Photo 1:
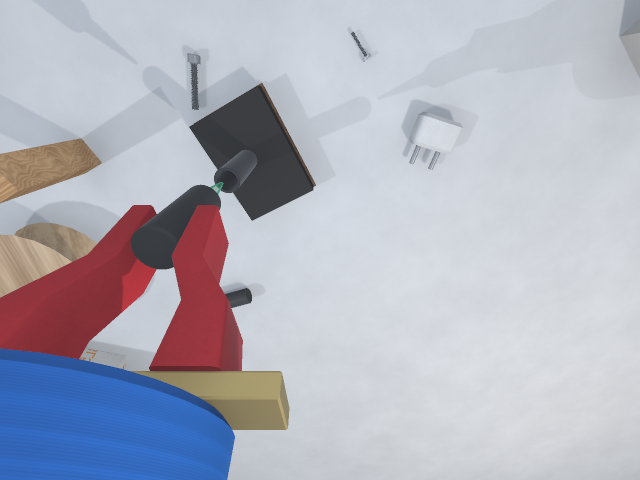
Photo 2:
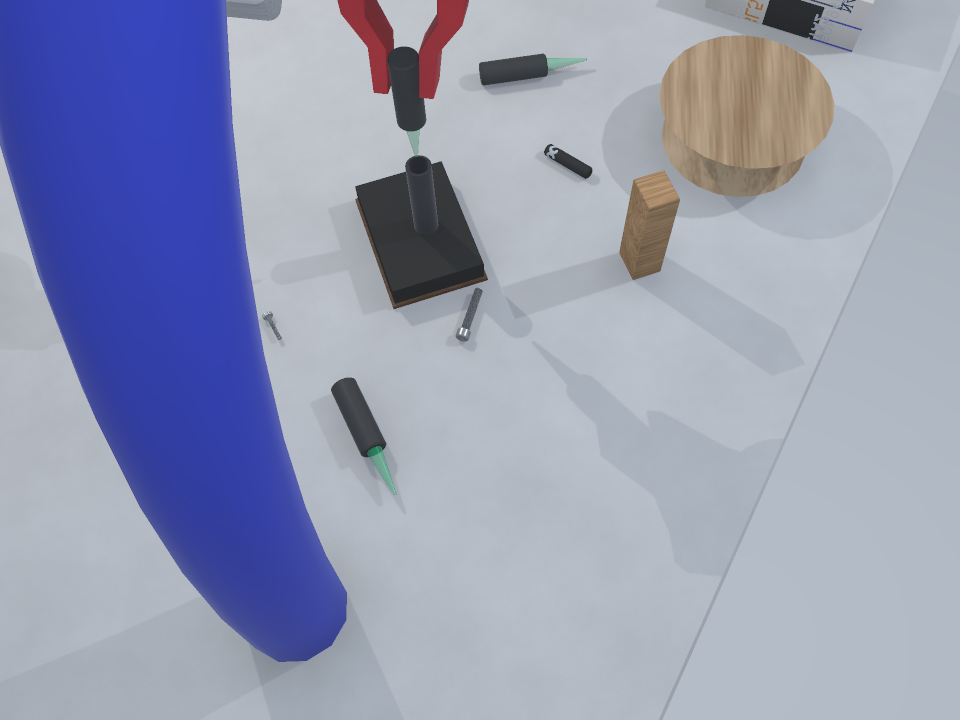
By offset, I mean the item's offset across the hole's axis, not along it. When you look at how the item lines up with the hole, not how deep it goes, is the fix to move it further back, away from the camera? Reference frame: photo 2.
Yes

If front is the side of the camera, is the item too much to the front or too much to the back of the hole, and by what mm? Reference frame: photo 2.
Too much to the front, 1.5 mm.

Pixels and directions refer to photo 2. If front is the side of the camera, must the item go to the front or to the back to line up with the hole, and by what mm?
To the back, 1.5 mm.
